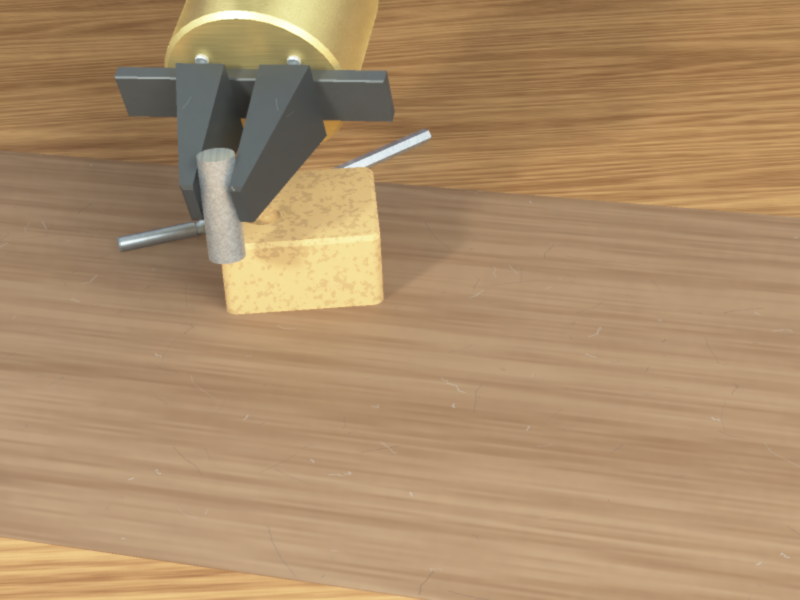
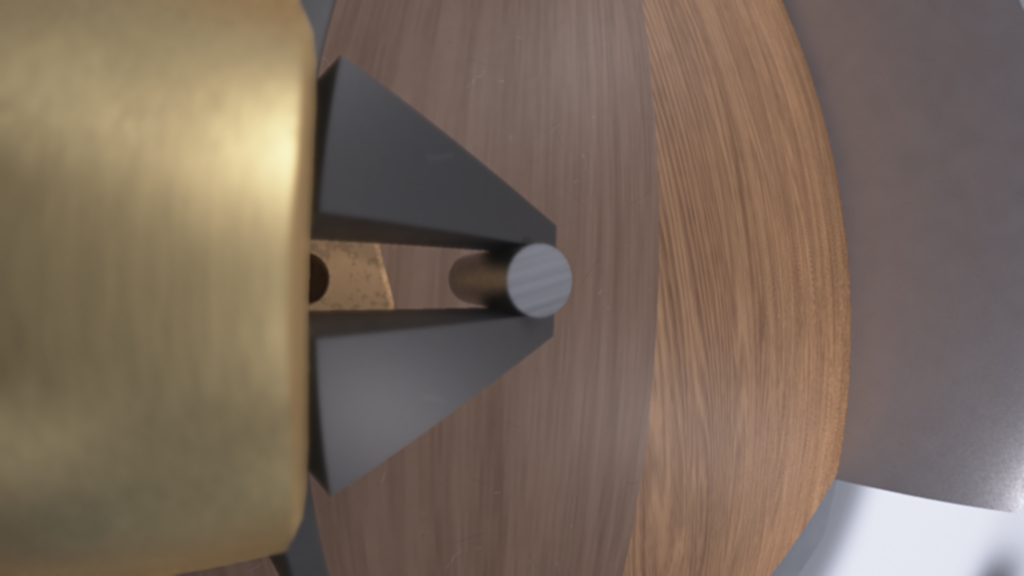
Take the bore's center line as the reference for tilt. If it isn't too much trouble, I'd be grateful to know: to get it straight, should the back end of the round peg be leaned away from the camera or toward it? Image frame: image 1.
Toward
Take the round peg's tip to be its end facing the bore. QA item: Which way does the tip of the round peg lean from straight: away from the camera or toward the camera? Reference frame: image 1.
The tip leans 5° toward the camera.
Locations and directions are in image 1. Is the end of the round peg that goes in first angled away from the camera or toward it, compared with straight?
toward
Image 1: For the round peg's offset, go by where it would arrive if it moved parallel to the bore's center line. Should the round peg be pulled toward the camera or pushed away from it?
pushed
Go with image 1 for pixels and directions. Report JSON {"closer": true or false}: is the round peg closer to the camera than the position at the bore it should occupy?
{"closer": true}
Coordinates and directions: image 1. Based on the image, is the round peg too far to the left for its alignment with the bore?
Yes
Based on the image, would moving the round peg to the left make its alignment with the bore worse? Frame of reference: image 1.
Yes
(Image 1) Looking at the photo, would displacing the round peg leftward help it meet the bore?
No
